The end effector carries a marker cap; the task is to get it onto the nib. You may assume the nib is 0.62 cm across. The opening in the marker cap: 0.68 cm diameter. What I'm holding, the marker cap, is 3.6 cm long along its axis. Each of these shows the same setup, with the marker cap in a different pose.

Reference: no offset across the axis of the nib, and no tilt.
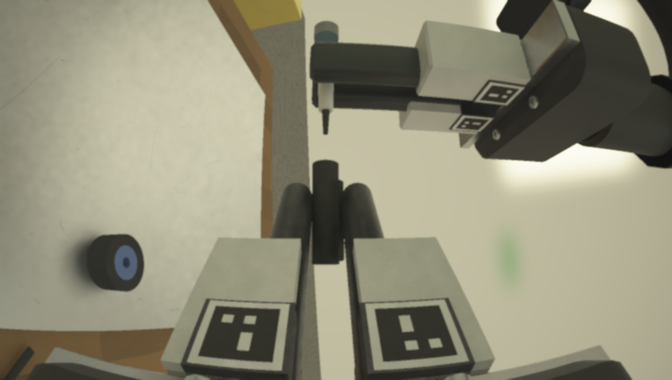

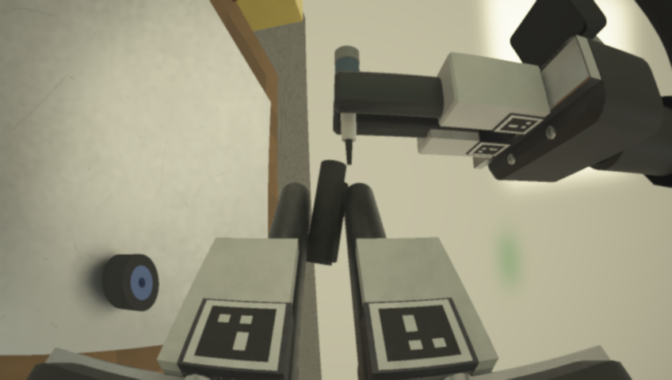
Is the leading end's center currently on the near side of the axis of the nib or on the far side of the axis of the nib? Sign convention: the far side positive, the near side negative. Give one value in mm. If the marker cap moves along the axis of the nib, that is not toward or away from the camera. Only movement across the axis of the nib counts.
-4.3
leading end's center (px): (333, 164)
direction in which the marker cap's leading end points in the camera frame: [0.15, -0.96, 0.24]

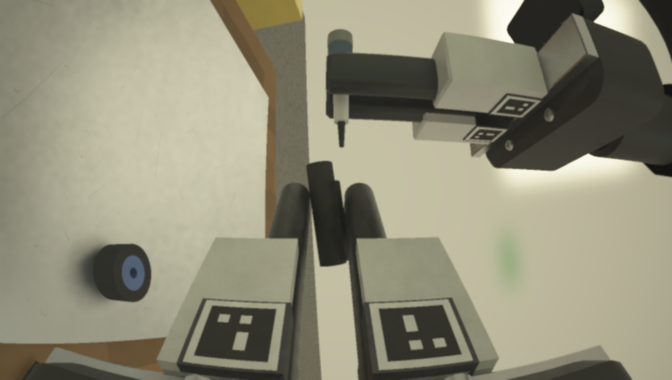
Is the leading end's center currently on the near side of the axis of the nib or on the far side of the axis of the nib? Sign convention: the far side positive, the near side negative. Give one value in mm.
-1.0
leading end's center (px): (319, 163)
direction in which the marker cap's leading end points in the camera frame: [-0.14, -0.98, 0.11]

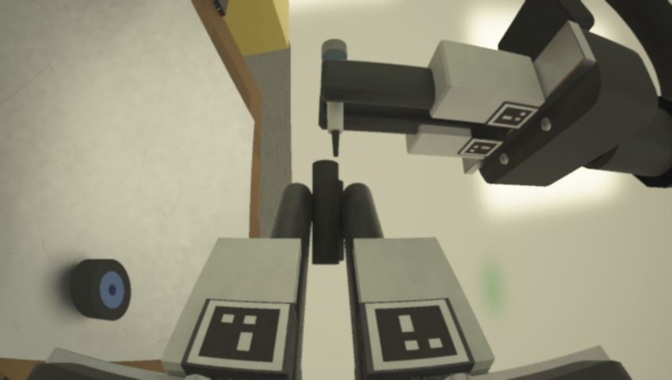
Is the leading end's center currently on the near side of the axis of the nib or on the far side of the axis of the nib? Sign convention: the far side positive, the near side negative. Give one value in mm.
4.5
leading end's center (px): (325, 163)
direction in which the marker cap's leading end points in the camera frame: [-0.01, -0.97, 0.23]

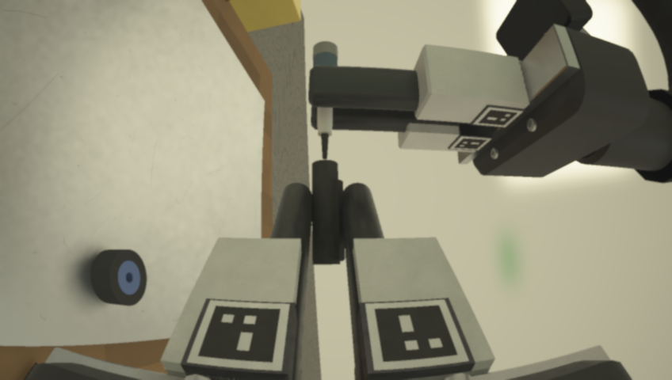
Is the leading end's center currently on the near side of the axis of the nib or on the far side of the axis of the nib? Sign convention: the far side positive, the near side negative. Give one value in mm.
-4.2
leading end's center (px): (324, 163)
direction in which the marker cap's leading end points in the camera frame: [-0.02, -0.97, 0.23]

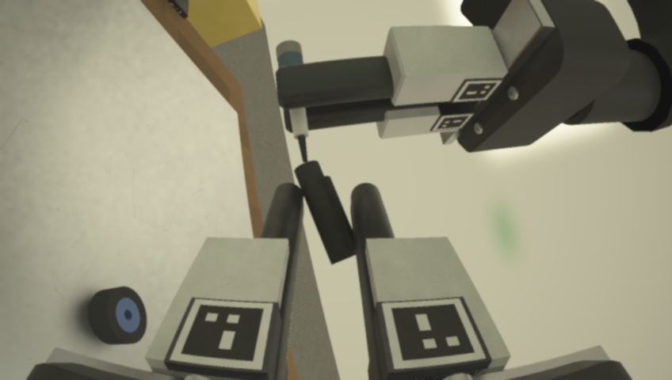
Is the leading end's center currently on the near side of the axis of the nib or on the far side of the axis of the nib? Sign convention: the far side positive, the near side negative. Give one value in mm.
1.5
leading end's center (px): (306, 166)
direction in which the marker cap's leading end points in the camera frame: [-0.38, -0.90, 0.21]

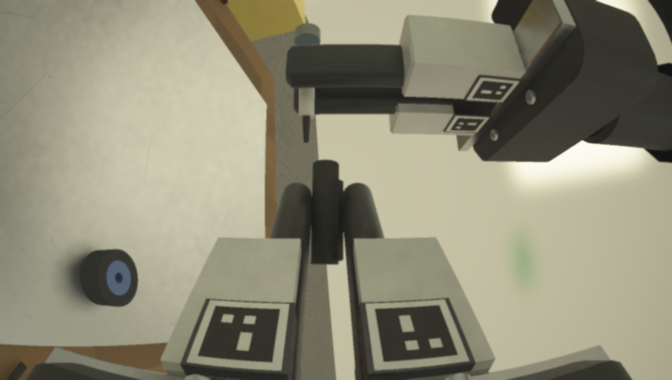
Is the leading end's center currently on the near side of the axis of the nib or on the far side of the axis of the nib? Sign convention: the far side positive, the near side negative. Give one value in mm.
6.0
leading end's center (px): (325, 163)
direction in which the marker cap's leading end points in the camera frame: [0.01, -0.97, 0.26]

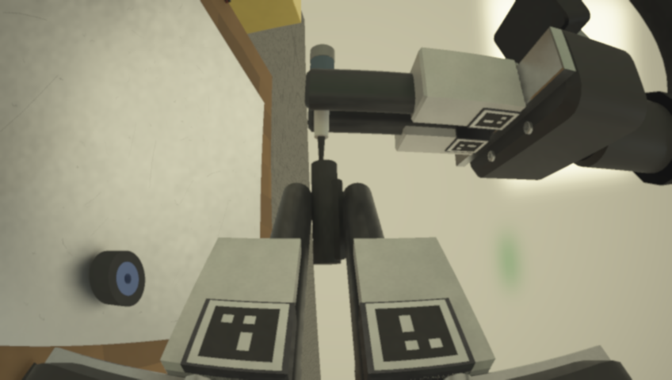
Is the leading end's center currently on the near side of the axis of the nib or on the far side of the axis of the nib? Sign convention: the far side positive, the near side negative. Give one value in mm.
-4.4
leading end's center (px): (323, 163)
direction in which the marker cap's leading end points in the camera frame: [-0.04, -0.96, 0.28]
